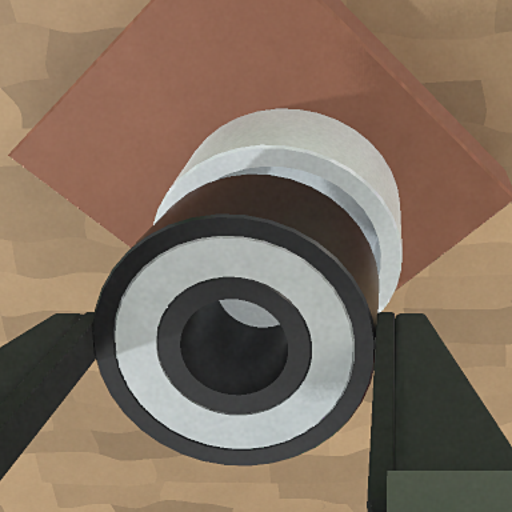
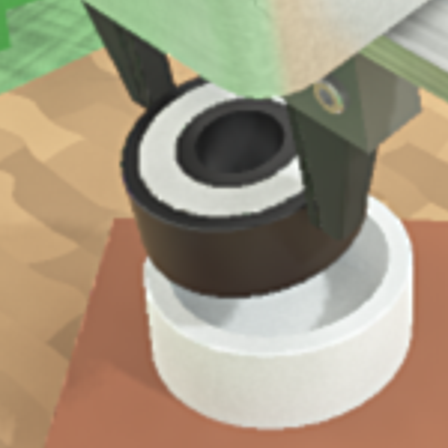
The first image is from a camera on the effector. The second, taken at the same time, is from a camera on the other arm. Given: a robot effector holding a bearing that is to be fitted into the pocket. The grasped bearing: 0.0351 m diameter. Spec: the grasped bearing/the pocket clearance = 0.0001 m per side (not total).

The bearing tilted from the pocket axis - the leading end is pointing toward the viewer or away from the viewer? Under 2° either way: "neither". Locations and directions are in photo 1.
Away
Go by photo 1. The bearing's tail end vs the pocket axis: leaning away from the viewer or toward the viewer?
Toward
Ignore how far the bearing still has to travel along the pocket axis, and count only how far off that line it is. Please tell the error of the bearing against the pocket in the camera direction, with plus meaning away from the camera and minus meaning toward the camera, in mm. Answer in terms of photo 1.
-4.1 mm
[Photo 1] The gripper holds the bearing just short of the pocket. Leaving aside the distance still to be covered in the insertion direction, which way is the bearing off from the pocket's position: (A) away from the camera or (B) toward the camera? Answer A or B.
B
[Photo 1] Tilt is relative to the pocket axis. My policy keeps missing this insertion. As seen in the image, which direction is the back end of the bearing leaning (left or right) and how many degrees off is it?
Left, 4 degrees
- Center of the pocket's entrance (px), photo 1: x=277, y=258
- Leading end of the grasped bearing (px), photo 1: x=260, y=286
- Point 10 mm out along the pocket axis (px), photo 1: x=266, y=298
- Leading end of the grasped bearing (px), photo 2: x=255, y=209
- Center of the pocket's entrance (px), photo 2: x=279, y=257
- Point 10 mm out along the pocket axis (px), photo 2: x=277, y=209
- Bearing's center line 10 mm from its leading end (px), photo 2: x=245, y=163
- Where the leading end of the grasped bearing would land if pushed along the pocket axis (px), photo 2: x=259, y=270
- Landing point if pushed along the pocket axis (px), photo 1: x=275, y=237
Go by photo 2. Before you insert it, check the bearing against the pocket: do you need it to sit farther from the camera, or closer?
Farther
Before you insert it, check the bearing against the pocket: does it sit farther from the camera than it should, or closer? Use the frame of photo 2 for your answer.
Closer
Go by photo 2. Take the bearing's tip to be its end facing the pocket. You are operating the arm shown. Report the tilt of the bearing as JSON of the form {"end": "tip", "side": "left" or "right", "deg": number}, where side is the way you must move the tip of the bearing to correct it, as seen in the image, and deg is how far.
{"end": "tip", "side": "left", "deg": 7}
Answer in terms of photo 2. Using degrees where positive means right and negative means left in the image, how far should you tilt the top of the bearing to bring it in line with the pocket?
7°
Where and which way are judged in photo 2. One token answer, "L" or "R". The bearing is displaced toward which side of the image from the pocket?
L
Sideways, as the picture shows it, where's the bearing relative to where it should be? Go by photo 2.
Too far left
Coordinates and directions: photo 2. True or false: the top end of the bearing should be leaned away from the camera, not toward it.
True
